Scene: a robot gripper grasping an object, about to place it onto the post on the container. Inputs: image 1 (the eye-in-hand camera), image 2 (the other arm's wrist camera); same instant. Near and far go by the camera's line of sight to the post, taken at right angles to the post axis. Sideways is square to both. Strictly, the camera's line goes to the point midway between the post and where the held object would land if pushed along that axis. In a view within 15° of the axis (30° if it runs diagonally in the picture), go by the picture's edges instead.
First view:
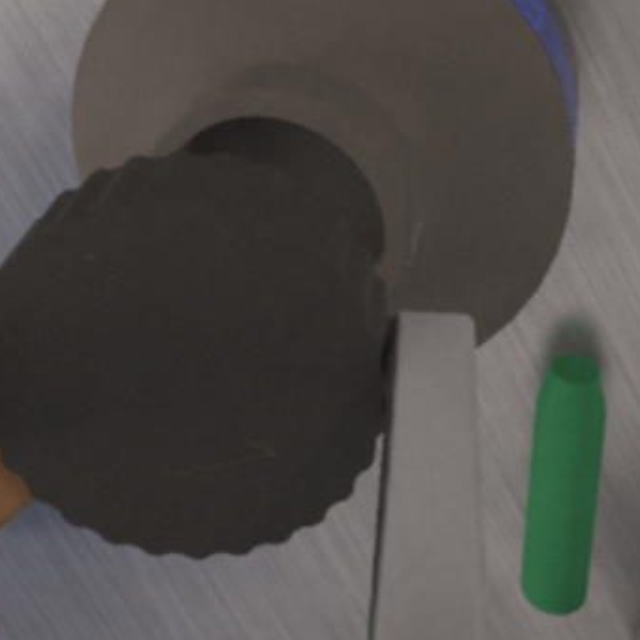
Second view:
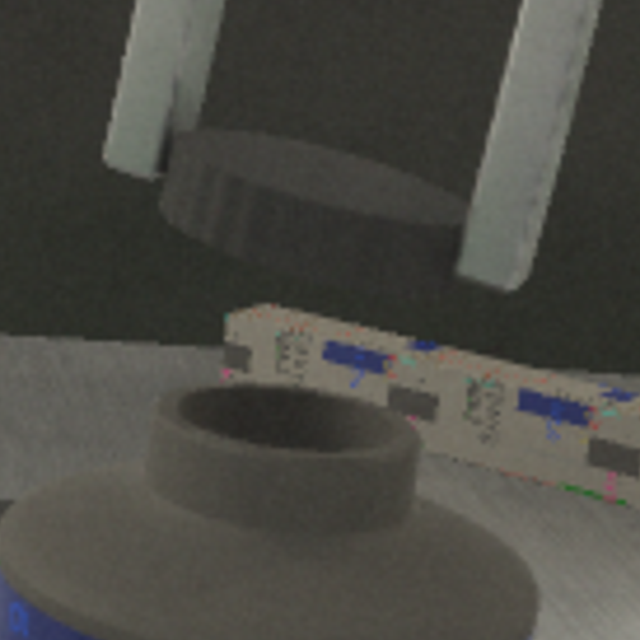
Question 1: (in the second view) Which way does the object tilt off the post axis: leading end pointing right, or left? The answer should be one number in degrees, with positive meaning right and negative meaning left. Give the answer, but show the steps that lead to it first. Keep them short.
Leading end at [309, 243]
10 mm back along its center line: [324, 185]
If it were straight, that would be at [315, 183]
The difference has a component of 8.7 px right
At about 6.05 px/mm, that's 8.7 / 6.05 = 1.4 mm
Its back end leans asin(1.4 / 10) = 8° that way, so its leading end points left
Final answer: -8
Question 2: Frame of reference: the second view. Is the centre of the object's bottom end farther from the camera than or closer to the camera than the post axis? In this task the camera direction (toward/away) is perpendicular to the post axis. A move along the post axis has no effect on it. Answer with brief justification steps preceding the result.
The second view: leading end at [309, 243], post at [287, 417]
The first view: leading end at [199, 328], post at [269, 226]
Let g be the gap along the axis, d the offset away from the second view's camera, and s the offset to the right in the second view
s ≈ 0.3 mm
In the second view it looks 28.8 mm out along the axis: 0.96 g + 0.26 d = 28.8
In the first view it looks 15.8 mm out along the axis: 0.56 g - 0.59 d - 0.58 s = 15.8
Solving: g = 29.7 mm, d = 1.1 mm
Final answer: farther
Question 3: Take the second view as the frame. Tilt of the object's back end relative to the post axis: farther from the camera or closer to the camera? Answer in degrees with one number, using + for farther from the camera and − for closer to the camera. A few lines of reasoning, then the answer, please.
If it were straight, the object would be seen about 80° from end-on
It's seen about 78° from end-on
Its back end leans 80 - 78 = 2° closer to the camera, so its leading end points farther from the camera
Final answer: -2
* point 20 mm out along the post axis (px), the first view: [225, 295]
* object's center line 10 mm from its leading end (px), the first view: [181, 377]
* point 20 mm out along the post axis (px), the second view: [301, 301]
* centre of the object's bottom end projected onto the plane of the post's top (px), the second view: [289, 416]
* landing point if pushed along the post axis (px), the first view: [269, 219]
